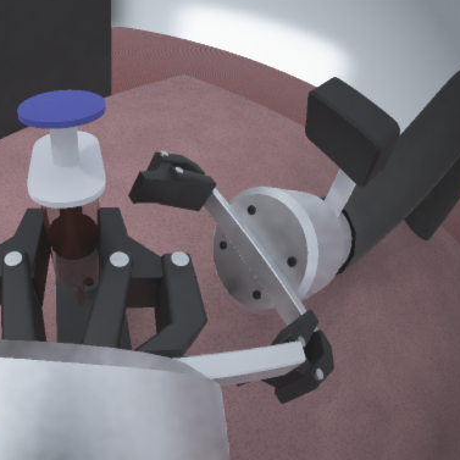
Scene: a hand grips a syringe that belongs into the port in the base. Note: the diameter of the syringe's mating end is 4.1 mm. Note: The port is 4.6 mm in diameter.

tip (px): [81, 301]
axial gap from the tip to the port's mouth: 0.2 mm
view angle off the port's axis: 32.2 deg

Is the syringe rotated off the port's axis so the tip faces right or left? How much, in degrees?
1.3 deg left

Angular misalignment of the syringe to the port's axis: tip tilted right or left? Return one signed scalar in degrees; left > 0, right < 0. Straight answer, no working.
1.3

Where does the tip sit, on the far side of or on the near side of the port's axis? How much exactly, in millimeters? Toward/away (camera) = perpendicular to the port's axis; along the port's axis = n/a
9.7 mm to the near side

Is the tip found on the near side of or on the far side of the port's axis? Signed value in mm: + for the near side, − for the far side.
9.7

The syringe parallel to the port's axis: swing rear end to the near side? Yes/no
yes

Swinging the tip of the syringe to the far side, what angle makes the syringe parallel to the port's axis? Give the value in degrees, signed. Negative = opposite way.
1.6
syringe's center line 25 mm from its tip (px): [76, 266]
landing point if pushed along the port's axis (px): [81, 302]
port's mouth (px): [88, 281]
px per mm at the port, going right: 2.3
